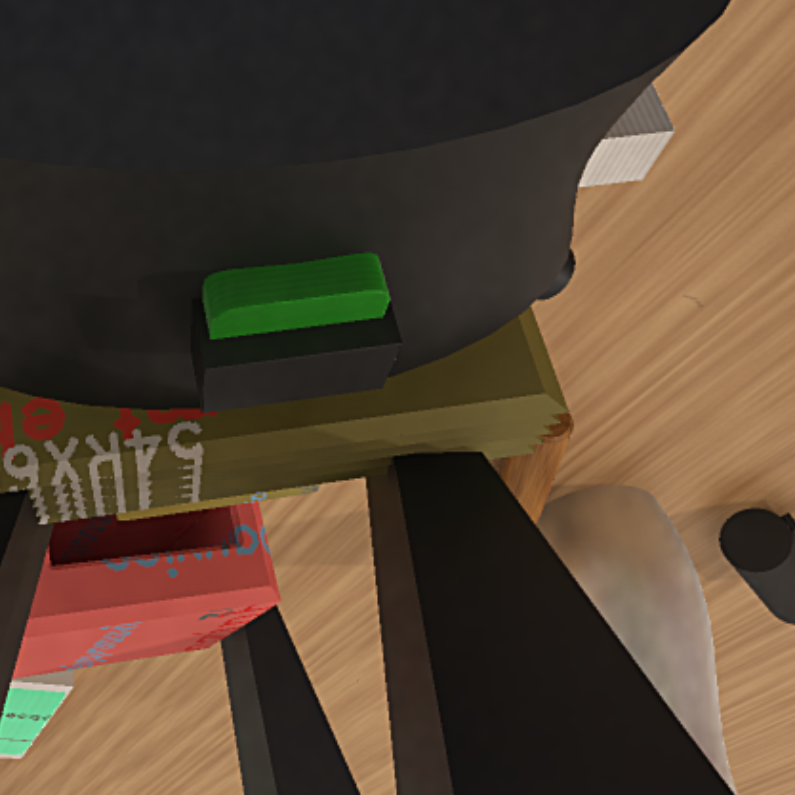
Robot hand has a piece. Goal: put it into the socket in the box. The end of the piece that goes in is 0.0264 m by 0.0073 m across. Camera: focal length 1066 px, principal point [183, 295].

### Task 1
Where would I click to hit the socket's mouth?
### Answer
[143, 525]
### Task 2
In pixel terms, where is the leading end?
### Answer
[213, 481]
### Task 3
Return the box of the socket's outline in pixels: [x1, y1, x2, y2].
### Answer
[44, 489, 239, 564]
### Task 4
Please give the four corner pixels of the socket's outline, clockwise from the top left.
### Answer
[44, 508], [227, 489], [239, 542], [51, 564]
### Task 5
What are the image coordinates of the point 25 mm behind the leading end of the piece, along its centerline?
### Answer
[222, 405]
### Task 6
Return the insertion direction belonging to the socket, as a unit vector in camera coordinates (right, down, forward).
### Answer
[-0.29, 0.47, 0.83]
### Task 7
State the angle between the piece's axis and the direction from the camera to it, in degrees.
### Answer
20
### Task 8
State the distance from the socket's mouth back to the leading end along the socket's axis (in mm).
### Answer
11
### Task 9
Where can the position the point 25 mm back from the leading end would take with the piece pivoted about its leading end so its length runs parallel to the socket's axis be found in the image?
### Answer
[284, 408]
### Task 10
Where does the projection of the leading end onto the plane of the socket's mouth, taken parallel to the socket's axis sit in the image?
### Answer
[189, 507]
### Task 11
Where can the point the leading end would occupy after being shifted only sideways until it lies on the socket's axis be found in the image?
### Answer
[165, 500]
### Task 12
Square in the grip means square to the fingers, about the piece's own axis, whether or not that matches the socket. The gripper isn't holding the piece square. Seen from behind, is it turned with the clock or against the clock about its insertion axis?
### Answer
It's turned against the clock.
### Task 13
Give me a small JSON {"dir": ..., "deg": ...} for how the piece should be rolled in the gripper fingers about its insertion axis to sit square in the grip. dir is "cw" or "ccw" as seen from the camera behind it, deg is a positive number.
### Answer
{"dir": "cw", "deg": 14}
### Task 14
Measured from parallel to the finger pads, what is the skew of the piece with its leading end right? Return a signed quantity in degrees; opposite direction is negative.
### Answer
-1
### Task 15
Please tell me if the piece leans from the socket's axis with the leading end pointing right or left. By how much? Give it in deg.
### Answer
16 deg right
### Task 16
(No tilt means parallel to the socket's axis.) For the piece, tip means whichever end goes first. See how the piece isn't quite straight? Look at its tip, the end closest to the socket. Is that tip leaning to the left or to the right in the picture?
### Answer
Right
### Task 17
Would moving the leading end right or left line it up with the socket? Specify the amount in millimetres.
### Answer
7 mm left
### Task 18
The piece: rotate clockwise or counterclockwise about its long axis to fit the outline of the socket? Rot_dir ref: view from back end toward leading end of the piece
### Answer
Counterclockwise
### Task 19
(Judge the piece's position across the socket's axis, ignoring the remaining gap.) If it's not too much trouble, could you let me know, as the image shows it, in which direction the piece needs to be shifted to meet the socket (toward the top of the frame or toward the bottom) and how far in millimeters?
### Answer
Toward the bottom of the frame, 3 mm
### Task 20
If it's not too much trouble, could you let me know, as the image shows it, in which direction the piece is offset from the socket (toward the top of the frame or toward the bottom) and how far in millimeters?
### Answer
Toward the top of the frame, 3 mm
